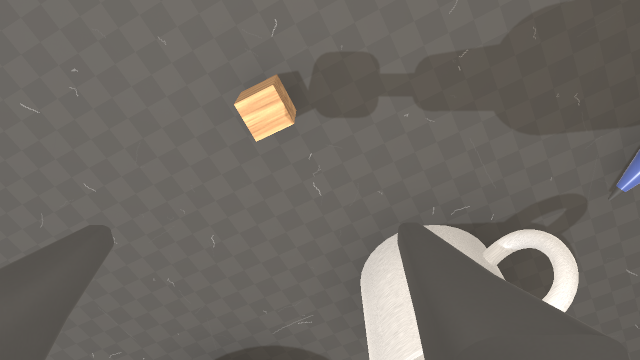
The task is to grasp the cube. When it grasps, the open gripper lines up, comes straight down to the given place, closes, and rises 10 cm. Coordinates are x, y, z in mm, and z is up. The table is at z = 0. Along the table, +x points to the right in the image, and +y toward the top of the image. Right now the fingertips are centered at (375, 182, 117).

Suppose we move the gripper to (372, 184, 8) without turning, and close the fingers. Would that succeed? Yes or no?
Yes

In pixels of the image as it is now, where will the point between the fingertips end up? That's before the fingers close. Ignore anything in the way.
(277, 110)

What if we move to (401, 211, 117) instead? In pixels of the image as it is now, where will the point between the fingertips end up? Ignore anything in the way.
(348, 141)

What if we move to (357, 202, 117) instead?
(183, 172)

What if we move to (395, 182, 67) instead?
(324, 162)
